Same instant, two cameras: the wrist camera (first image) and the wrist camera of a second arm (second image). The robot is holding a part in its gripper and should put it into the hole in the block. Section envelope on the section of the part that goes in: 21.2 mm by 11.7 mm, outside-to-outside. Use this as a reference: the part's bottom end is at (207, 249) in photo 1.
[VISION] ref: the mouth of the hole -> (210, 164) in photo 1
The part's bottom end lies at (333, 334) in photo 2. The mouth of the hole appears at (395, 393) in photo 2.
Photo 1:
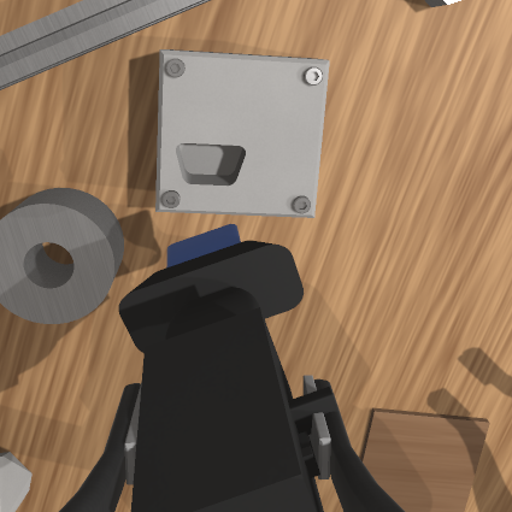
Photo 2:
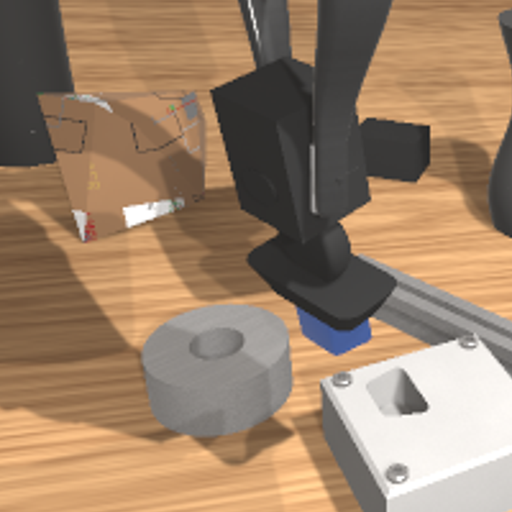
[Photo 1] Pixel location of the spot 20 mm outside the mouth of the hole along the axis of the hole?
(209, 180)
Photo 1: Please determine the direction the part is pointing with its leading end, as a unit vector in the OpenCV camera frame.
[-0.12, -0.34, 0.93]
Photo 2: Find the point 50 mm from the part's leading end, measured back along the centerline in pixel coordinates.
(304, 193)
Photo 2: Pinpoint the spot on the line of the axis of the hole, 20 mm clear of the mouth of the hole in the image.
(394, 342)
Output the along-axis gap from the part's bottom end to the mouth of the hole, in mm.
28.8 mm
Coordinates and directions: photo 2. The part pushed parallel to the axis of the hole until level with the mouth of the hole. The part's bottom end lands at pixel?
(338, 411)
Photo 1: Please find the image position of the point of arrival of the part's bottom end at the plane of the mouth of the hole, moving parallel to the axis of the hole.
(208, 216)
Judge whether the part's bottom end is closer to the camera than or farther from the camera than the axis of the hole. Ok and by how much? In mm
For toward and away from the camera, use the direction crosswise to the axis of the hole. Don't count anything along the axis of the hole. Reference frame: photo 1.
farther, 18.4 mm
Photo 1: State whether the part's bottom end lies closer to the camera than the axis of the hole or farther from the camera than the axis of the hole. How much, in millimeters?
farther, 18.4 mm
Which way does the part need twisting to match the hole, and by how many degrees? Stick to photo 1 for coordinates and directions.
Clockwise, 21.9°
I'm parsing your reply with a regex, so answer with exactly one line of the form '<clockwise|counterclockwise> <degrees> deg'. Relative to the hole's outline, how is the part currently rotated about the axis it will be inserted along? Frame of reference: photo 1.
counterclockwise 21.9 deg
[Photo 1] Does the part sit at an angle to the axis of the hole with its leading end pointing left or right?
left
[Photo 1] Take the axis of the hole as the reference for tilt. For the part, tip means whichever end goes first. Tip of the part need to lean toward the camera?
No
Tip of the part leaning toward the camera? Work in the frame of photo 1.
Yes
